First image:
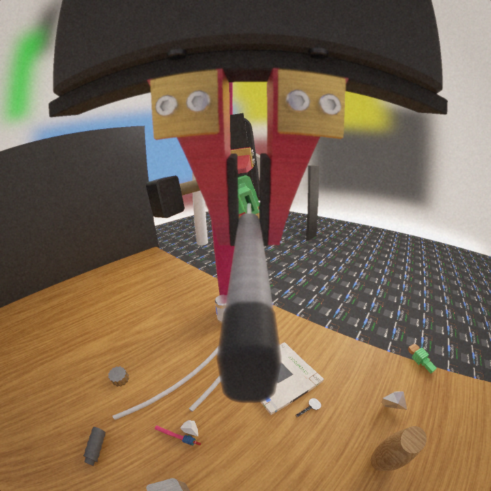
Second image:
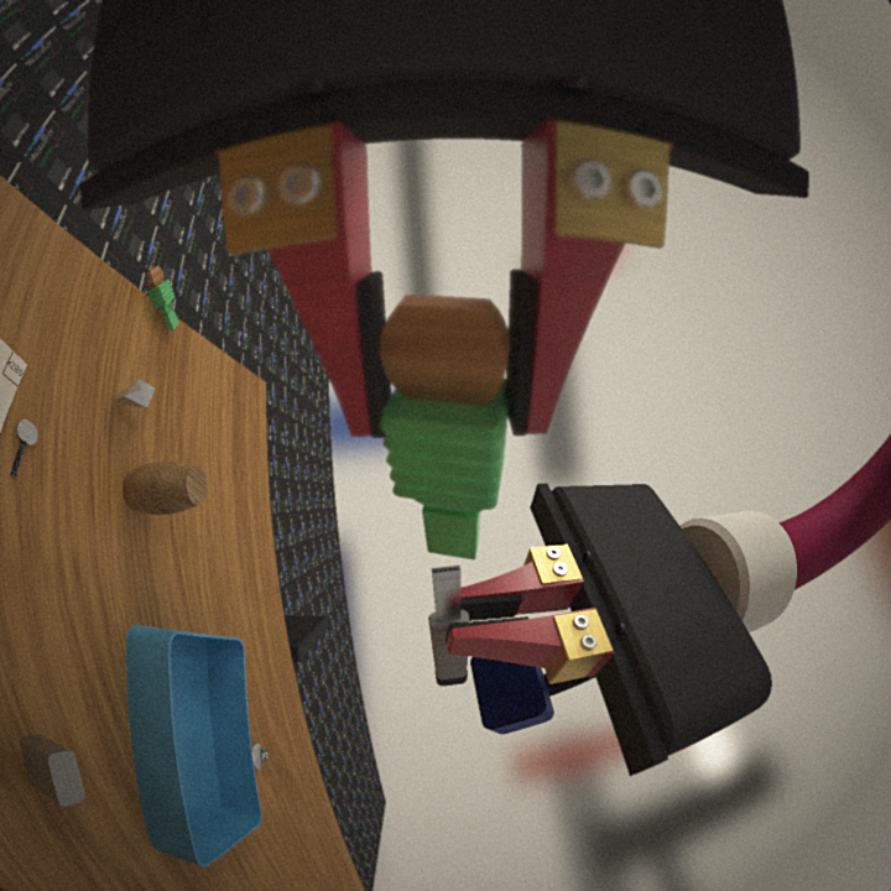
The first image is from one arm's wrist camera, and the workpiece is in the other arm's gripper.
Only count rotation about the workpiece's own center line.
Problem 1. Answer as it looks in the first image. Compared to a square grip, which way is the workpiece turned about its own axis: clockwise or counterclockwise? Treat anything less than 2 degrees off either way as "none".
Counterclockwise

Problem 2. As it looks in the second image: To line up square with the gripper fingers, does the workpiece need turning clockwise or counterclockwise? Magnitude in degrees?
Counterclockwise, 12.6 degrees

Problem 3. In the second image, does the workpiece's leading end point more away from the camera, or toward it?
Away

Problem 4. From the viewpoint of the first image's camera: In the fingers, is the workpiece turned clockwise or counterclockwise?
Counterclockwise
